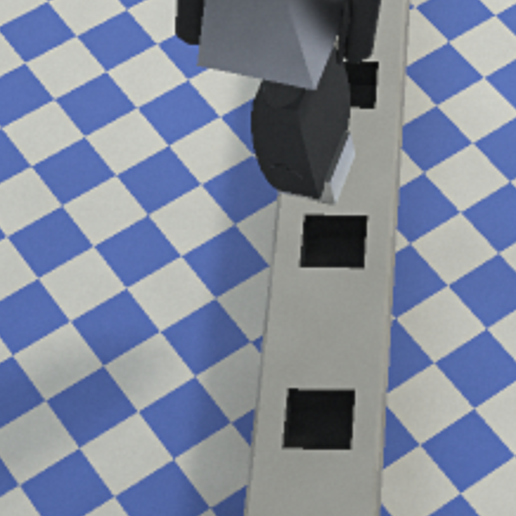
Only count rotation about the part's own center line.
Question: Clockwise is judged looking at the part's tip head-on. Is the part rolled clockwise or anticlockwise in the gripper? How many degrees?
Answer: 15° anticlockwise
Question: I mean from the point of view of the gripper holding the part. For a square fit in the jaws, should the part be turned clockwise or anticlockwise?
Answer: anticlockwise
